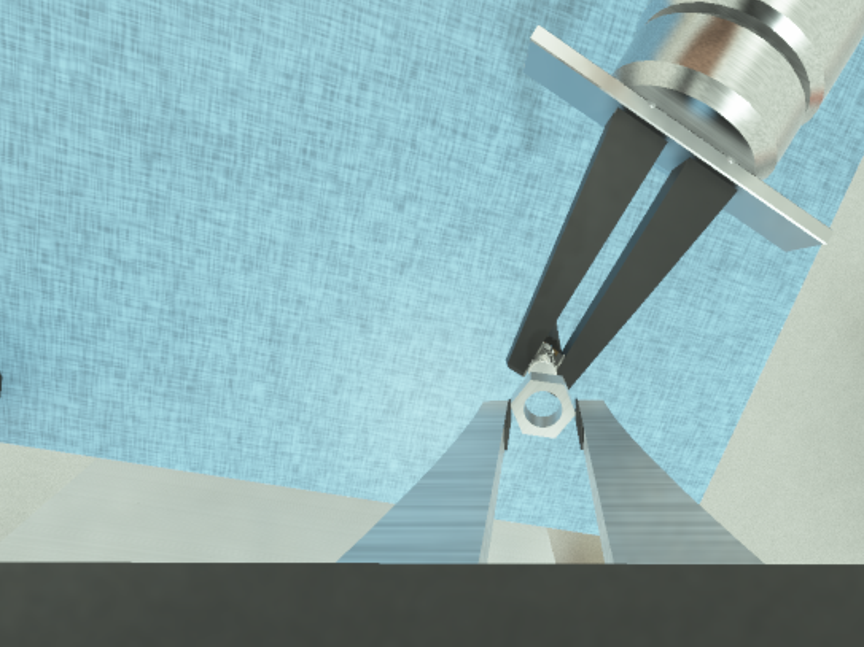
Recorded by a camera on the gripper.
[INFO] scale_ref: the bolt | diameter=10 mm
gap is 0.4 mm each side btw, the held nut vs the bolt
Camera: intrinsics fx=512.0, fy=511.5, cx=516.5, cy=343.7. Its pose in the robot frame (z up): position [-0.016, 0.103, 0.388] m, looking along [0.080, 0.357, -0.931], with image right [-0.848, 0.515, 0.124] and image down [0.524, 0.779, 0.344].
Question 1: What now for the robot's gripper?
It's lined up and straight, so slide it straight on.
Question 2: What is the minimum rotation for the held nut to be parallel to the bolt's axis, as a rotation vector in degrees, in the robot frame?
[0, 0, 0]
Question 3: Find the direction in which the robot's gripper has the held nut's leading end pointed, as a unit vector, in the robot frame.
[-0.08, 0.19, -0.98]
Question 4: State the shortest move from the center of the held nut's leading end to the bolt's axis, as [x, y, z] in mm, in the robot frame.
[0.0, 0.0, 0.0]
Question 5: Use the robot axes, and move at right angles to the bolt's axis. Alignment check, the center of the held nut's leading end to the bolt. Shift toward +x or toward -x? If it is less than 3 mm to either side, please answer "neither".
neither
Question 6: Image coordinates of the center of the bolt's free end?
(542, 374)
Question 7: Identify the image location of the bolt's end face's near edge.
(542, 361)
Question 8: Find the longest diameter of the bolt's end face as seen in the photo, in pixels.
28 px
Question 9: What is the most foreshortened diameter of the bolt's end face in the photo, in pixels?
27 px
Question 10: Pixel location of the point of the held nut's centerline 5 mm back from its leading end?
(542, 405)
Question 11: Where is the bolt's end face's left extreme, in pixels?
(528, 375)
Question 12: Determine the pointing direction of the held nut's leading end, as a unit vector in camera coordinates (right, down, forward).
[0.04, -0.23, 0.97]
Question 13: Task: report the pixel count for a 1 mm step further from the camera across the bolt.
2.8
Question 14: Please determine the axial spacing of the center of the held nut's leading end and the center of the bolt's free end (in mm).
24.9 mm
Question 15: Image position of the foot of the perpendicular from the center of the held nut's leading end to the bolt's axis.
(542, 399)
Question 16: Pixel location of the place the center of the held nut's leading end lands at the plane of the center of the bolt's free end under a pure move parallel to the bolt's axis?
(542, 374)
